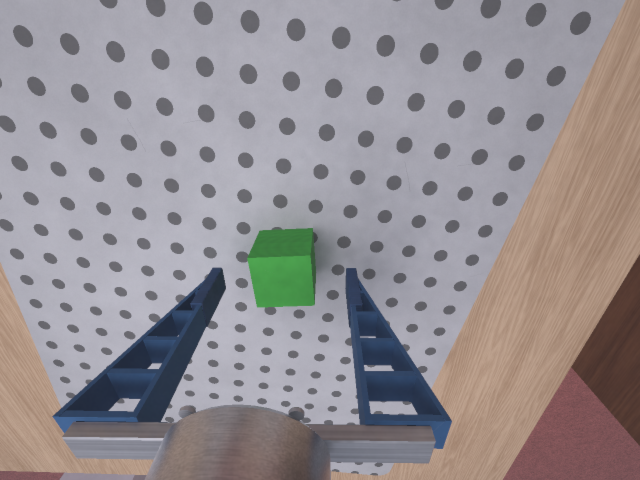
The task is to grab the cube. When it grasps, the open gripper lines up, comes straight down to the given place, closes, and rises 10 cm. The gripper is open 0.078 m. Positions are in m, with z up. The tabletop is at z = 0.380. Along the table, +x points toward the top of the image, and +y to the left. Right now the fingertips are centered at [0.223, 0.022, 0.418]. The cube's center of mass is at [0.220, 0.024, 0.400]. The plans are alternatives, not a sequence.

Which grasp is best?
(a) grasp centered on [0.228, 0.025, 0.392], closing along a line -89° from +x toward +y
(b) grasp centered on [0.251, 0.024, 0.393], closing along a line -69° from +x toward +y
(a)

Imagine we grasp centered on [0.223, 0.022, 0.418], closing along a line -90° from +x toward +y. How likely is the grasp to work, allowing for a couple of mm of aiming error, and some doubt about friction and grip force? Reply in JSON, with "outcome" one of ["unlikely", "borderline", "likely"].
{"outcome": "borderline"}

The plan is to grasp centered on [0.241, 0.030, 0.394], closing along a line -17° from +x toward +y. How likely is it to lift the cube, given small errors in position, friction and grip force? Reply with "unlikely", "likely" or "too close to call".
unlikely

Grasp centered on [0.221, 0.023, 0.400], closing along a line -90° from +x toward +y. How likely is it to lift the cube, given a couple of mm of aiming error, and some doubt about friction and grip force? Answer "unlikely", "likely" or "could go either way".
likely

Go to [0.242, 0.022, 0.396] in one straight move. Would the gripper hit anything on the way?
No

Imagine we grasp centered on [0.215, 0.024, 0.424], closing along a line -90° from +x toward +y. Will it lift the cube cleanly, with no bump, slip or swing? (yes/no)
no

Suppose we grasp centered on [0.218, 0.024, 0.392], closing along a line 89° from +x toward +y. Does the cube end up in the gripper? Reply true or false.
true

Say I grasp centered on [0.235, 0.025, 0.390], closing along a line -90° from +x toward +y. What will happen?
It's held firmly, and lifts cleanly.

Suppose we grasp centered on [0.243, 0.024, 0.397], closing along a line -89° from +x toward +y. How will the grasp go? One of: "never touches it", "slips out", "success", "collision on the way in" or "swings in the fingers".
success

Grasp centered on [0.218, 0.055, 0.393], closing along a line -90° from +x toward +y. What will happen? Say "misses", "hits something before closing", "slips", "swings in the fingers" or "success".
hits something before closing

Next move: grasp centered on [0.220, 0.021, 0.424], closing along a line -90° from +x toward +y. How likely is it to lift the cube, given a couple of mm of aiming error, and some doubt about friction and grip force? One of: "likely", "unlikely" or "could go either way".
unlikely
